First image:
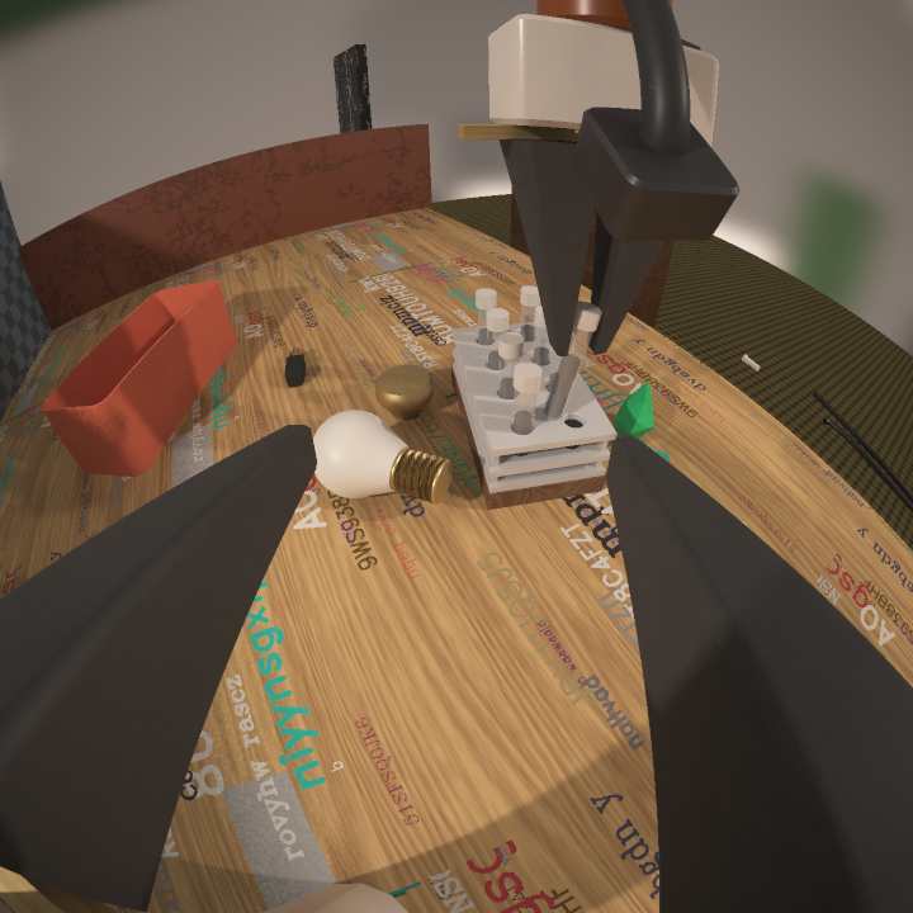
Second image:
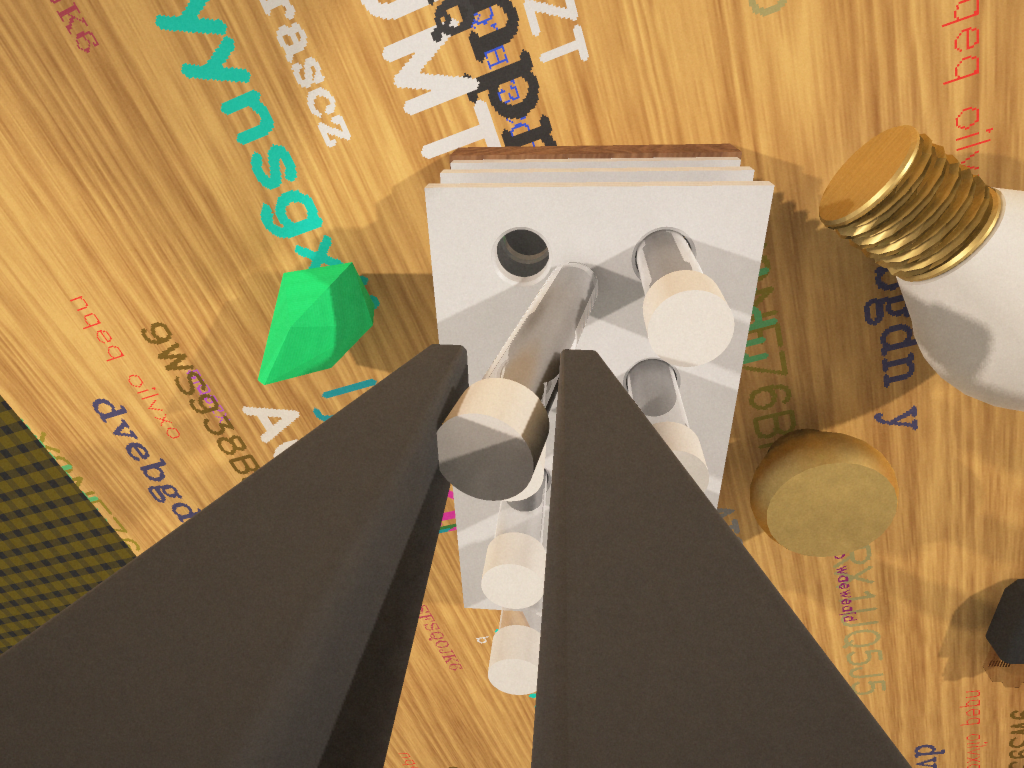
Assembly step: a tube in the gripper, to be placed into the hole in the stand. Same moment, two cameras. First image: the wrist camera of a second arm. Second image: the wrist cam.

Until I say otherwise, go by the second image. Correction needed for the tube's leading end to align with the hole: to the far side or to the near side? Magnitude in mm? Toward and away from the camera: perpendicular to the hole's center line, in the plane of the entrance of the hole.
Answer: 4 mm to the near side
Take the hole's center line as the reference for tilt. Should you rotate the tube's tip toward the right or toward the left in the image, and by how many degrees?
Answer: Toward the left, 10°
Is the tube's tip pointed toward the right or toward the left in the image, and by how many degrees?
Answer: Toward the right, 10°
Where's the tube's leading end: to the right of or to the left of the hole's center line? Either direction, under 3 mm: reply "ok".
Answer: Right
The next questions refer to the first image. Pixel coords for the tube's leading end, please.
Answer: [552, 414]
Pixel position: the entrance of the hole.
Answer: [574, 420]
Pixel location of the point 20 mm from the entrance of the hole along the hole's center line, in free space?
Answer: [580, 391]
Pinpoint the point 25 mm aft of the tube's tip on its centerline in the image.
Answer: [565, 377]
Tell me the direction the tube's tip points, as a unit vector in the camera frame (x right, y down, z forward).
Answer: [-0.14, 0.71, 0.69]
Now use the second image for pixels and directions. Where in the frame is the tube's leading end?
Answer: [573, 285]
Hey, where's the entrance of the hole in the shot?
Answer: [521, 257]
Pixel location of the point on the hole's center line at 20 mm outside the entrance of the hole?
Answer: [512, 290]
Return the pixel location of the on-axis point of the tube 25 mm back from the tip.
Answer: [549, 331]
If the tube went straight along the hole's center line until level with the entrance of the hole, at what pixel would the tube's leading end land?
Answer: [573, 283]
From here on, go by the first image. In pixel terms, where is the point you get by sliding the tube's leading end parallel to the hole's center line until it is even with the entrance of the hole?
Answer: [551, 415]
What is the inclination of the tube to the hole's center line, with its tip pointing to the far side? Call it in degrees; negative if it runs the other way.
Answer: -4
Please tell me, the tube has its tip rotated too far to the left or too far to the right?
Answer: Too far to the left.
